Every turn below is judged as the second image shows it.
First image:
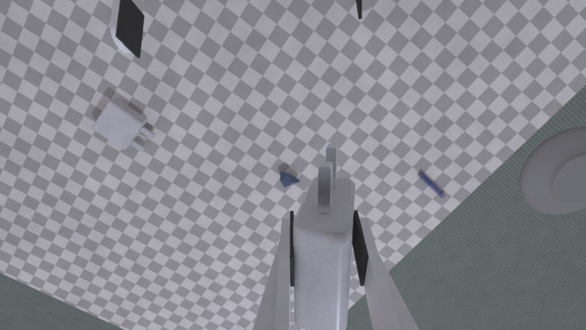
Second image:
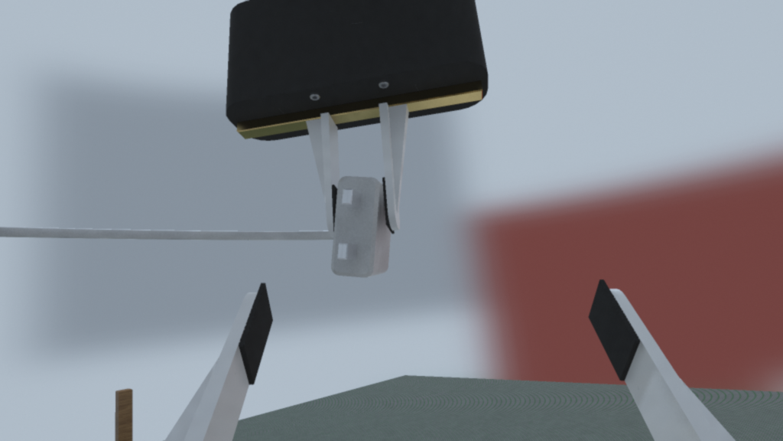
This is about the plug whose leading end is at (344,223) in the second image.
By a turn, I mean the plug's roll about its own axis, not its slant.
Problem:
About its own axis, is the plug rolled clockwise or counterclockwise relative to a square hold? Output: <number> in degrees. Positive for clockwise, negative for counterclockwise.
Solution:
11.4

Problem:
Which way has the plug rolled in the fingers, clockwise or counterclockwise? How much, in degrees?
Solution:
clockwise, 11.4°
